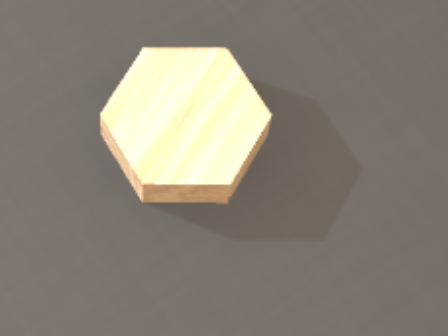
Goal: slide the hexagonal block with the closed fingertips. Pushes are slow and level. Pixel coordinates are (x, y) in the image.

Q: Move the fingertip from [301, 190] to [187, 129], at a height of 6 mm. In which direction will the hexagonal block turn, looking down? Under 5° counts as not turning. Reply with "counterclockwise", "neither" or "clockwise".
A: neither
